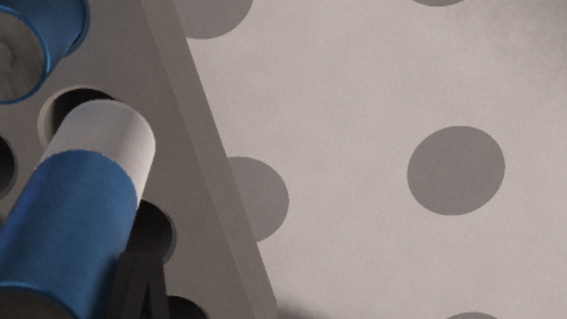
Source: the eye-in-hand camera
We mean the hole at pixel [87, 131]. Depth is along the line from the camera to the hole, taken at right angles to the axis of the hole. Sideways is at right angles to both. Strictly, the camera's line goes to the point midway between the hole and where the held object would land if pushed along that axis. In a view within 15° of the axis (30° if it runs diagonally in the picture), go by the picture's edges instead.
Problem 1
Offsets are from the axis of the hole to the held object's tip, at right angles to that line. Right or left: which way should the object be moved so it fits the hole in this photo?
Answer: left
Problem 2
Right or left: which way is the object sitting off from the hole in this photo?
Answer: right
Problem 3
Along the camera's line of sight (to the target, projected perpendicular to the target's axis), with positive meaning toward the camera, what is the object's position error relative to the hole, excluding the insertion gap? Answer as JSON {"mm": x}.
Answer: {"mm": 8.2}
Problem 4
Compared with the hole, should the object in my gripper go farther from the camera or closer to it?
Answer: It should go farther from the camera.
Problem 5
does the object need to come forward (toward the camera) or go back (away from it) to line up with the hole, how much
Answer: back, 8.2 mm
